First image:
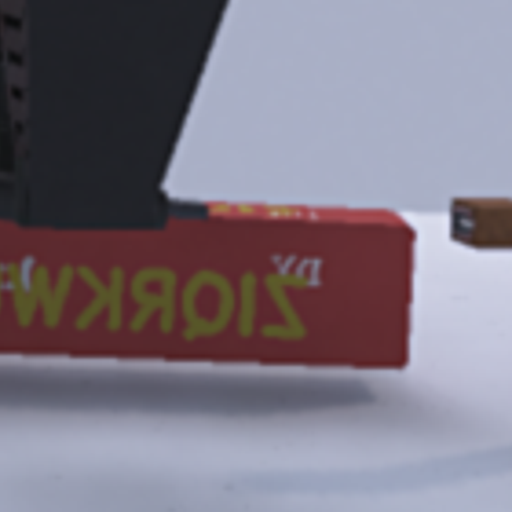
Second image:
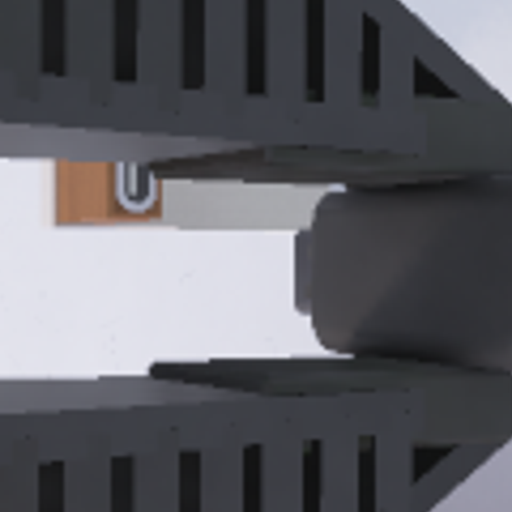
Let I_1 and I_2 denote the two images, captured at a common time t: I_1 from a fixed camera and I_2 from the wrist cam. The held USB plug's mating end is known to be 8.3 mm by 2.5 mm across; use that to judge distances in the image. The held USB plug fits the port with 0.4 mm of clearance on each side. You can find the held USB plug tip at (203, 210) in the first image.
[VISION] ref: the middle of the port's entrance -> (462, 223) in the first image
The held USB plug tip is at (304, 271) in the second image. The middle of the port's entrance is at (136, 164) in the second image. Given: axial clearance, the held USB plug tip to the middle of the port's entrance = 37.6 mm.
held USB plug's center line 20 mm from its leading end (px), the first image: (74, 201)
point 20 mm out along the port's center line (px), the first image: (336, 219)
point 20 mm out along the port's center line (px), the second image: (216, 153)
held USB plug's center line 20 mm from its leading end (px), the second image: (415, 272)
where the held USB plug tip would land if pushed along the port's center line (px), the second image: (139, 271)
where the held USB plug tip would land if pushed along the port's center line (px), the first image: (437, 216)
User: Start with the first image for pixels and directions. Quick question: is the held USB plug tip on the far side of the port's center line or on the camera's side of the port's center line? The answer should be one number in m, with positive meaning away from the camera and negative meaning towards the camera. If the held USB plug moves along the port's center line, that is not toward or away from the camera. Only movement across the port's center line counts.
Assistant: 0.012
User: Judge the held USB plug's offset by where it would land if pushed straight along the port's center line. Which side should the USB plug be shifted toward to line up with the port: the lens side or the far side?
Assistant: the lens side
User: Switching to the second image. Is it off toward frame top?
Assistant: No
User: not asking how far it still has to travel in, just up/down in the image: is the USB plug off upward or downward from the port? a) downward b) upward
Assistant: a
